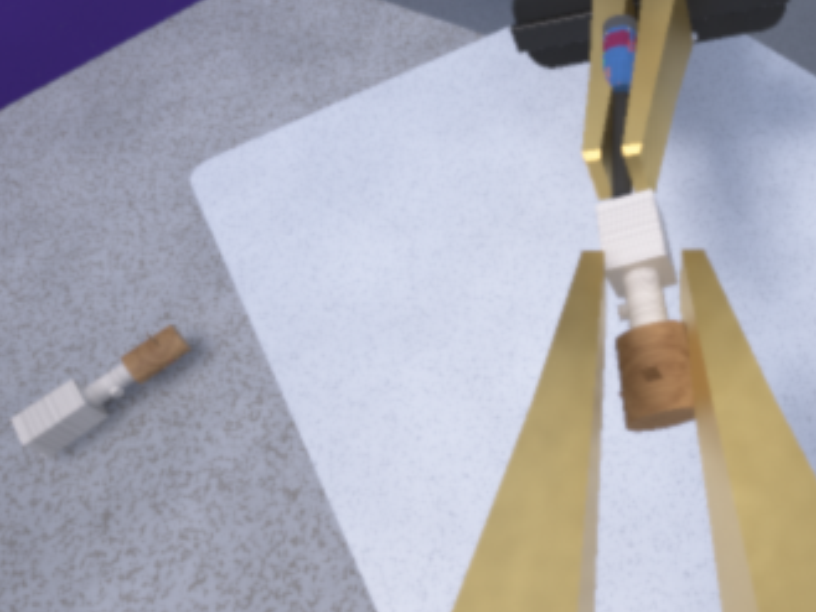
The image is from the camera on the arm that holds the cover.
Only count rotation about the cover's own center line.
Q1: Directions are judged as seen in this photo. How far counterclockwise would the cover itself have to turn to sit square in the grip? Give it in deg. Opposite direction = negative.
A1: -15
